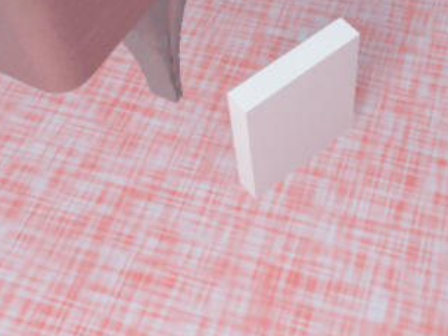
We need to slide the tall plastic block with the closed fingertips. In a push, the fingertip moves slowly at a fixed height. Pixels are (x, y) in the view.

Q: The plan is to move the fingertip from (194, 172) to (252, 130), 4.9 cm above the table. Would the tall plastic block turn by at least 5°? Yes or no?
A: No
